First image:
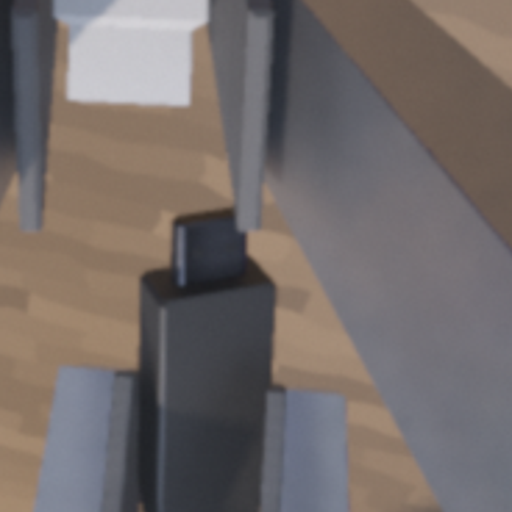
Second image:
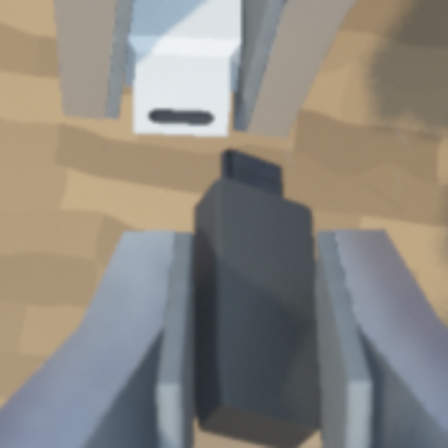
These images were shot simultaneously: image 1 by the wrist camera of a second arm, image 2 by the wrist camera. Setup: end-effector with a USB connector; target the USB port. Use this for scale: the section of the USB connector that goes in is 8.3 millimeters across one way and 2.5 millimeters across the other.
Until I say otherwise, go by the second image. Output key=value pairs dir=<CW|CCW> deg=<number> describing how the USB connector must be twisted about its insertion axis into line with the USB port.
dir=CCW deg=24
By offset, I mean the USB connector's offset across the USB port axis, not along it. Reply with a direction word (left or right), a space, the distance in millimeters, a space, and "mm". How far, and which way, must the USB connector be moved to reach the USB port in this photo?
left 8.8 mm
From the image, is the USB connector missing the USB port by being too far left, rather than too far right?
No
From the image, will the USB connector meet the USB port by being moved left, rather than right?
Yes
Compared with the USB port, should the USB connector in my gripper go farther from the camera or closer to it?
It should go farther from the camera.
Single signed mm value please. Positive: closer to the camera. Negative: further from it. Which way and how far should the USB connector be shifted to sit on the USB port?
-4.3
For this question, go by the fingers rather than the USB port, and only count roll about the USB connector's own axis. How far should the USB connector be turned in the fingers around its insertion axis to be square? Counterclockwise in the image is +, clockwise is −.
28°
